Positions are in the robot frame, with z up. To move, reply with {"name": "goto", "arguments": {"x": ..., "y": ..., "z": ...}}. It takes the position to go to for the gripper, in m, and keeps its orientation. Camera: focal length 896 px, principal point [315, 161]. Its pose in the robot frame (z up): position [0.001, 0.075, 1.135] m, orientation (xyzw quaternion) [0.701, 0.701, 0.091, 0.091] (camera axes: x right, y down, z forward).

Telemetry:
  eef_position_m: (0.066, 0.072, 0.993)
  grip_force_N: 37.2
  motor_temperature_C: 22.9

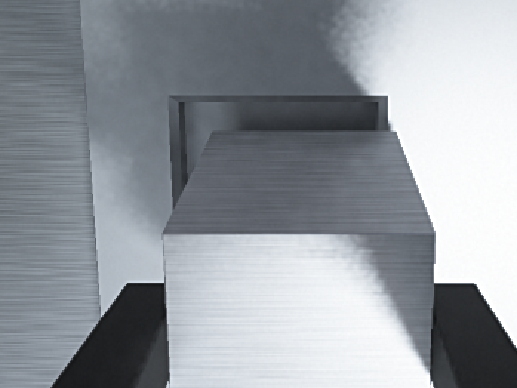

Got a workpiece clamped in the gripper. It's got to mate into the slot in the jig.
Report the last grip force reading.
37.2 N
